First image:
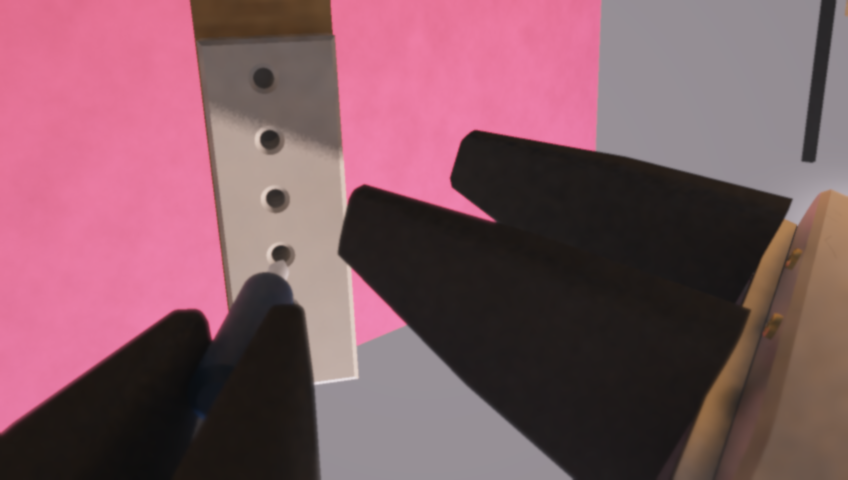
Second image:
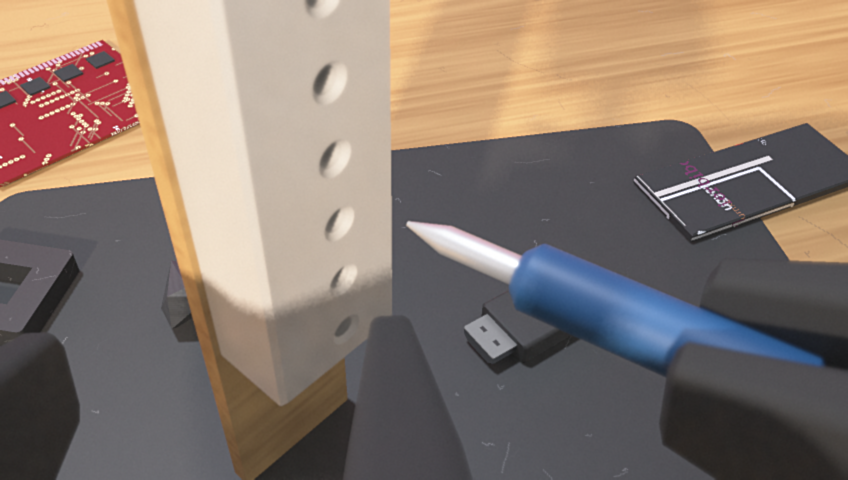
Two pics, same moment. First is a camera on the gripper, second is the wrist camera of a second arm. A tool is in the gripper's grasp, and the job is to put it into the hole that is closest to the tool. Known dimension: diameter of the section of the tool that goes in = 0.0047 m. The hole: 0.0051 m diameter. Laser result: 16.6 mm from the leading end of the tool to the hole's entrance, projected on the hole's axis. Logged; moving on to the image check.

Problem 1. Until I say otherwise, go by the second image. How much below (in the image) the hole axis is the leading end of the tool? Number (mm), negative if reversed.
2.4
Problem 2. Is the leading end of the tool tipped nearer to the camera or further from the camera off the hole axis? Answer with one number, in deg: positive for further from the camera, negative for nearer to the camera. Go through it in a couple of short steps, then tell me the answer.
If it were straight, the tool would be seen about 61° from end-on
It's seen about 68° from end-on
Its back end leans 68 - 61 = 7° further from the camera, so its leading end points nearer to the camera
Final answer: -7
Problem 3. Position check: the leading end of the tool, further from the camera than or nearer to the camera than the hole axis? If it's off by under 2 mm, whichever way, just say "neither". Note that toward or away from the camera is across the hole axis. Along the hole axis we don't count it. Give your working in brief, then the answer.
The second image: leading end at [407, 223], hole at [335, 158]
The first image: leading end at [282, 261], hole at [281, 255]
Let g be the gap along the axis, d the offset away from the second image's camera, and s the offset downward in the second image
s ≈ 2.4 mm
In the second image it looks 15.4 mm out along the axis: 0.81 g + 0.58 d - 0.01 s = 15.4
In the first image it looks 1.5 mm out along the axis: 0.31 g - 0.78 d - 0.54 s = 1.5
Solving: g = 16.8 mm, d = 3.1 mm
Final answer: further
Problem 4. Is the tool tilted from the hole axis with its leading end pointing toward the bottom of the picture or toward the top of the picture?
down
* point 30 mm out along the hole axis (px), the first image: [287, 297]
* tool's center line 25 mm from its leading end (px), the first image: [264, 301]
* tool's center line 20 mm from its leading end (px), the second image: [518, 271]
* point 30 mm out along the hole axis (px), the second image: [472, 247]
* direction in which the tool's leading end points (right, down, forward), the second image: [-0.86, -0.38, 0.34]
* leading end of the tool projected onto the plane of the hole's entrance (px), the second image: [336, 176]
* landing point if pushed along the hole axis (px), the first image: [279, 241]
